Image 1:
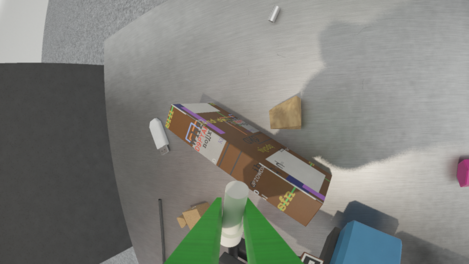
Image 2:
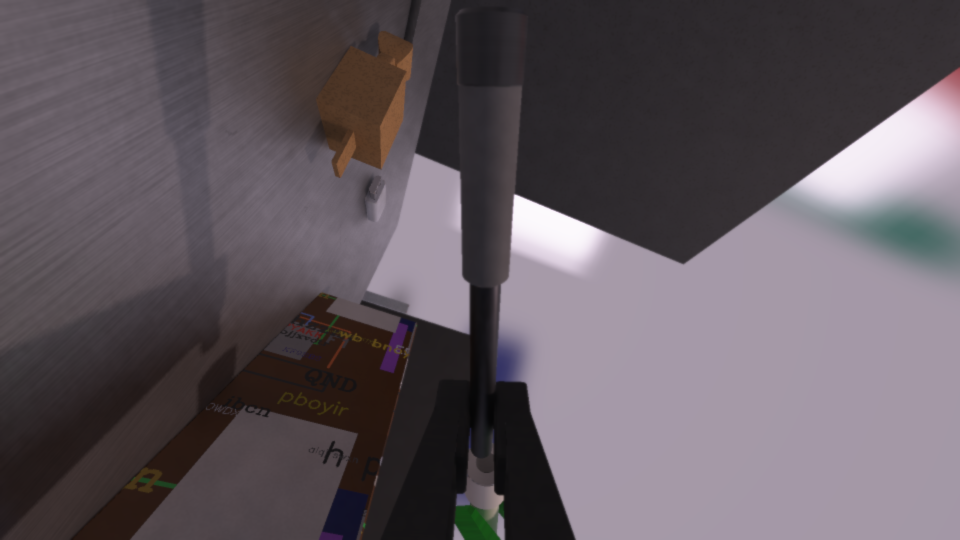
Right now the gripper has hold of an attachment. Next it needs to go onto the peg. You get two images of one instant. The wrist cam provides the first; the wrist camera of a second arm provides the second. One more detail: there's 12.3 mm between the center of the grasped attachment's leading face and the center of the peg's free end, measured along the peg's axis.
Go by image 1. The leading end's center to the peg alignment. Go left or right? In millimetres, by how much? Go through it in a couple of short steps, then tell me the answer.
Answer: Leading end at (228, 236), peg at (232, 244)
Gap along the axis ≈ 12.3 mm
Pushed straight on, it lands at (229, 245)
Its miss has a component of 3.9 px left
Scale that way ≈ 1.5 px/mm
Offset = 3.9 / 1.5 = 2.6 mm
Final answer: Right, 2.6 mm

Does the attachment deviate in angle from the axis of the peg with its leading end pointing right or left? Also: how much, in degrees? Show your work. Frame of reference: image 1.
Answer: Leading end at (228, 236)
30 mm back along its center line: (233, 210)
If it were straight, that would be at (227, 207)
The difference has a component of 5.8 px right
At about 1.92 px/mm, that's 5.8 / 1.92 = 3.0 mm
Its rear end leans asin(3.0 / 30) = 6° that way, so its leading end points left
Final answer: Left, 6 degrees

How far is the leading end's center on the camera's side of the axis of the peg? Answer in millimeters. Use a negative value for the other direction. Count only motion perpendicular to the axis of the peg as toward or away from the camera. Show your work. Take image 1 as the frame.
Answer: Image 1: leading end at (228, 236), peg at (232, 244)
Image 2: leading end at (486, 462), peg at (481, 447)
Let g be the gap along the axis, d the offset away from image 1's camera, and s the offset to the right in image 1
s ≈ -2.6 mm
In image 1 it looks 5.2 mm out along the axis: 0.47 g + 0.88 d + 0.02 s = 5.2
In image 2 it looks 4.5 mm out along the axis: 0.49 g - 0.49 d + 0.72 s = 4.5
Solving: g = 12.4 mm, d = -0.6 mm
Final answer: +0.6

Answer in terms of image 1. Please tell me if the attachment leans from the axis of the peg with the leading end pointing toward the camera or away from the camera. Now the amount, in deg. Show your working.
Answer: Leading end at (228, 236)
30 mm back along its center line: (233, 210)
If it were straight, that would be at (227, 207)
The difference has a component of 2.7 px toward the camera
At about 1.51 px/mm, that's 2.7 / 1.51 = 1.8 mm
Its rear end leans asin(1.8 / 30) = 3° that way, so its leading end points away from the camera
Final answer: Away, 3 degrees
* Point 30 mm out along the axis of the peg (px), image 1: (232, 220)
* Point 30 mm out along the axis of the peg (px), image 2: (480, 493)
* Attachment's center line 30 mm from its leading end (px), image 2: (484, 514)
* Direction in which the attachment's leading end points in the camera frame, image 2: [0.02, -0.91, -0.41]
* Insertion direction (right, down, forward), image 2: [0.01, -0.86, -0.51]
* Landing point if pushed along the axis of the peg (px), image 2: (487, 441)
